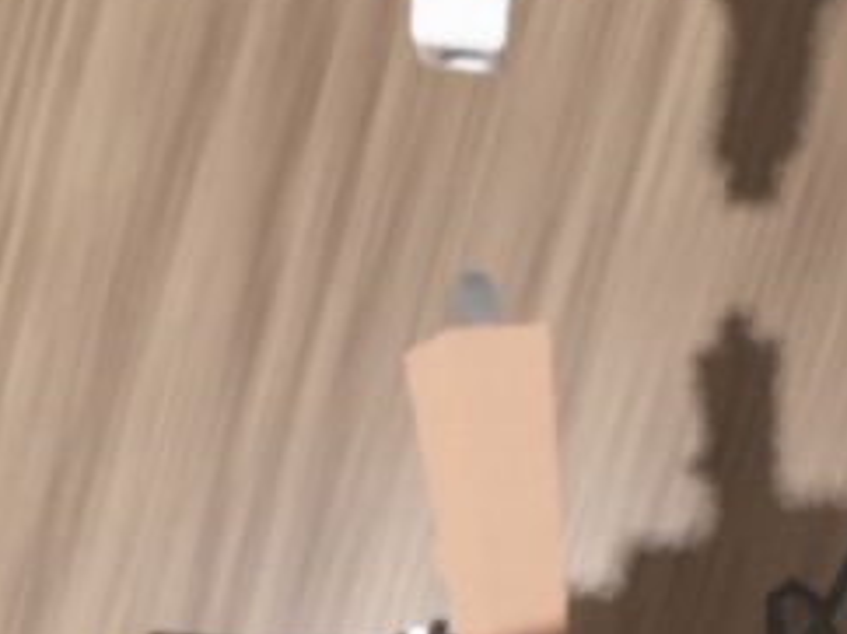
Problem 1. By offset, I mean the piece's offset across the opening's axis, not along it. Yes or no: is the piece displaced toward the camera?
No
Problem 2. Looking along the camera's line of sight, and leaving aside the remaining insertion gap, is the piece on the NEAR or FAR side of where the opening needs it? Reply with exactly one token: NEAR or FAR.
FAR
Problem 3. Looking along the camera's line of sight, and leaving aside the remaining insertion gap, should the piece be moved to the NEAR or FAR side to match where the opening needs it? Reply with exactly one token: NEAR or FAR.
NEAR
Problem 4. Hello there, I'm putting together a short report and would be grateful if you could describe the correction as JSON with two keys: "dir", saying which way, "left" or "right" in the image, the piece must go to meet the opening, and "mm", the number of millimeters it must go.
{"dir": "left", "mm": 1.6}
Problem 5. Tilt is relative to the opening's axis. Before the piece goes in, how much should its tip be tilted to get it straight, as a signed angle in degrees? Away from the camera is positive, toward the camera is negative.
-7.1°
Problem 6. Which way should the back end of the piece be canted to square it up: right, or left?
It should be canted left.
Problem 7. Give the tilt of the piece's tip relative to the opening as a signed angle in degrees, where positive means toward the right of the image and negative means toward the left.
-12.5°
